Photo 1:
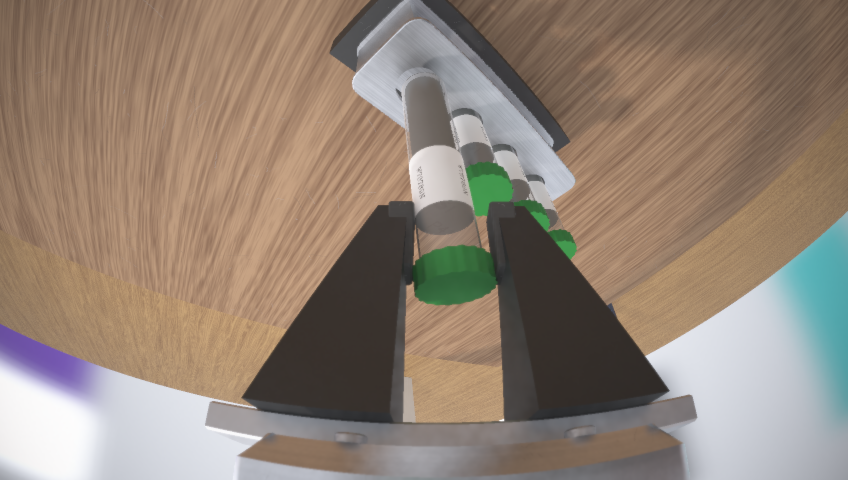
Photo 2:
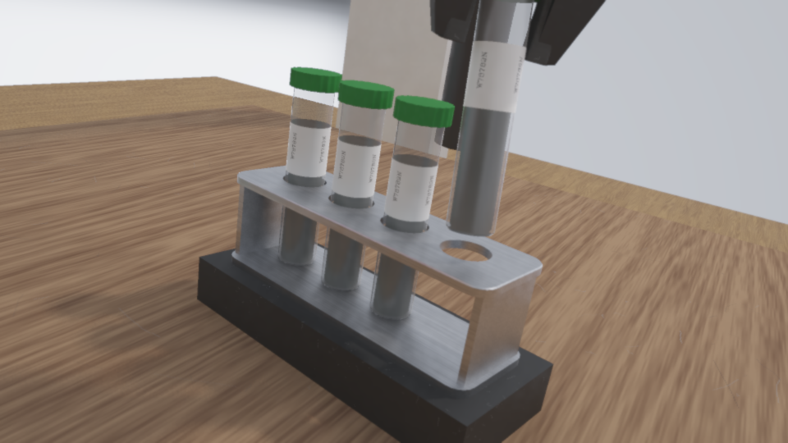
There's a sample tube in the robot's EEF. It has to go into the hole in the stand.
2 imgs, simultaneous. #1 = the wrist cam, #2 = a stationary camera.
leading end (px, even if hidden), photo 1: (423, 88)
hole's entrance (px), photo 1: (418, 87)
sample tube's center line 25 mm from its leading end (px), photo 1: (430, 131)
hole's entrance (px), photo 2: (465, 250)
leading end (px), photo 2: (469, 231)
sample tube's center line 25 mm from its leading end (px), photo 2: (481, 156)
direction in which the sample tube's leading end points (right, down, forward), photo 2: [-0.13, 0.97, 0.20]
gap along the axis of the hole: 8.5 mm
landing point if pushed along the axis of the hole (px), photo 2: (464, 254)
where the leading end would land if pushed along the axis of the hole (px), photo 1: (420, 79)
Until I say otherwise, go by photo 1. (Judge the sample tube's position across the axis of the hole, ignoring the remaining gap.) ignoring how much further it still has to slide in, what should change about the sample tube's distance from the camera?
make it farther
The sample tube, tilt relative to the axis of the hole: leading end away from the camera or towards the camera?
towards
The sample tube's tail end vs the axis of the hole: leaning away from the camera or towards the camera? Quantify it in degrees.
8 deg away
